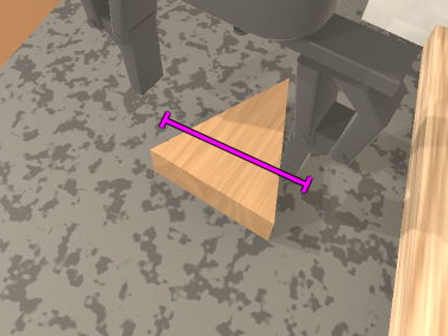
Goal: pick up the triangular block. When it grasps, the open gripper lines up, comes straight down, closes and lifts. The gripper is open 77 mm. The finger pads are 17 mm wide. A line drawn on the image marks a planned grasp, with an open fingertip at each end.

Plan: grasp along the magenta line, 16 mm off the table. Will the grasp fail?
No
